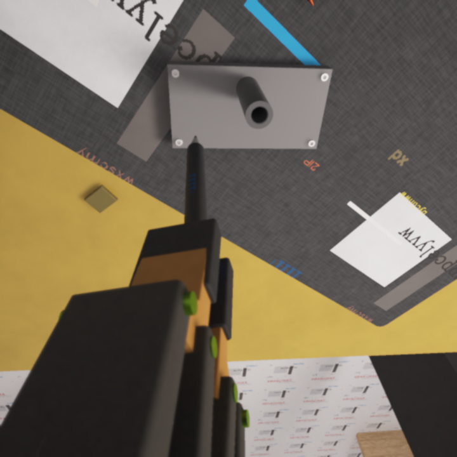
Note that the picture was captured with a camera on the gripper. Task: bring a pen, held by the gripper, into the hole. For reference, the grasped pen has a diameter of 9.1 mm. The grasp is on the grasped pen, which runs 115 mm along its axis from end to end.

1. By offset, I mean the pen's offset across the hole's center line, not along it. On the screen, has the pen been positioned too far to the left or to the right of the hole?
It has been positioned too far to the left.
